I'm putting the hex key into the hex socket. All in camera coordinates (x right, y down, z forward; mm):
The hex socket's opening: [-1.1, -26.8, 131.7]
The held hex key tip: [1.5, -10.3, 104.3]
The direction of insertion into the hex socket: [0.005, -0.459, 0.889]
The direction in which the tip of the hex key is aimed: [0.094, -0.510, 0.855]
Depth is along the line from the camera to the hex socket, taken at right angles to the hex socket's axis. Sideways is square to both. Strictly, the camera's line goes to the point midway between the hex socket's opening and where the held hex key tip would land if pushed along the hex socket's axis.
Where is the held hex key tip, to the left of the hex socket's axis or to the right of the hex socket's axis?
right

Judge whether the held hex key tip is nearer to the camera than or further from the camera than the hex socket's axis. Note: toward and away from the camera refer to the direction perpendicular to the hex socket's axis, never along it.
further

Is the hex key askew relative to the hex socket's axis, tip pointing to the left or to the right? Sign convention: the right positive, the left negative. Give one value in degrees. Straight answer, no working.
+5

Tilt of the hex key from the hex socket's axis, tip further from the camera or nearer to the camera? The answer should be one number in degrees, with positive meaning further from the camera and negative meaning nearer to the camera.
-4
